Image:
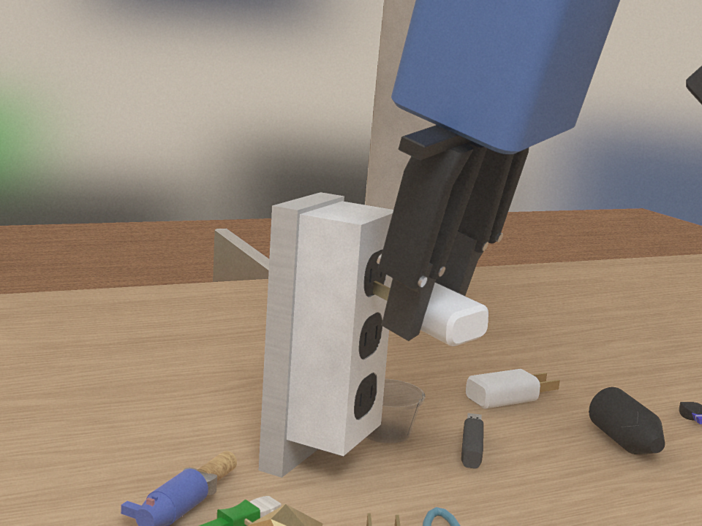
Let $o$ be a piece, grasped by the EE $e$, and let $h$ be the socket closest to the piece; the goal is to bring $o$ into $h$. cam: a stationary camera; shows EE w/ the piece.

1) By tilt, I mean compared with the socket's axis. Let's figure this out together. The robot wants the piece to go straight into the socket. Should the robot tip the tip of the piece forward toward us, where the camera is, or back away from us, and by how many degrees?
Forward toward us, 27 degrees.
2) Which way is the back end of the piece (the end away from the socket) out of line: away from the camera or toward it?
Toward it
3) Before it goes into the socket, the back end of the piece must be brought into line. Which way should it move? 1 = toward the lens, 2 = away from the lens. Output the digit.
2
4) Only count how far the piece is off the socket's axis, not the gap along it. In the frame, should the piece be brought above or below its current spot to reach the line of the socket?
Above
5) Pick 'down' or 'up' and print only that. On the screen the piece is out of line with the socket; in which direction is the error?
down
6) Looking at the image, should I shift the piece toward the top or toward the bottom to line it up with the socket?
Shift it toward the top of the image.
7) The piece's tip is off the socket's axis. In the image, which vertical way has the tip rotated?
Up
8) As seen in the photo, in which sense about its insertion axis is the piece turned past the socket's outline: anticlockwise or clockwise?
anticlockwise
